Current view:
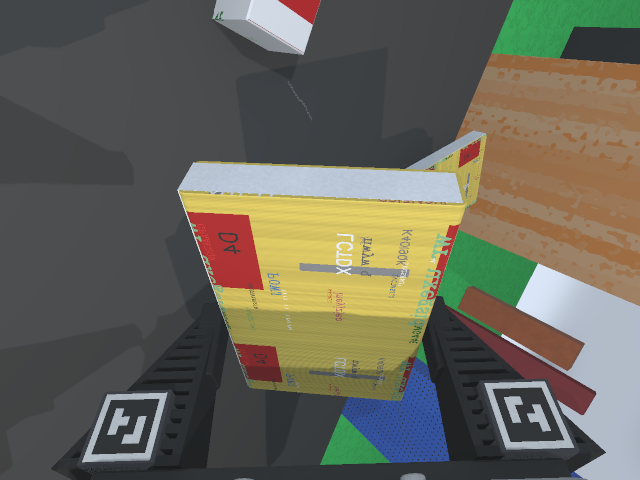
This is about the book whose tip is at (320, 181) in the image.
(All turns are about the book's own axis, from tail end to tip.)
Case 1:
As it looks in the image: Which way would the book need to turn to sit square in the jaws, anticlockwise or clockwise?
Anticlockwise
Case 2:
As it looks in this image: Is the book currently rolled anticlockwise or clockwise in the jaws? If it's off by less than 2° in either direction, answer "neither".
Clockwise
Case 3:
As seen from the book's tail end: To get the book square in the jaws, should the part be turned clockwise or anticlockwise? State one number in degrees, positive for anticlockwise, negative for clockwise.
-7
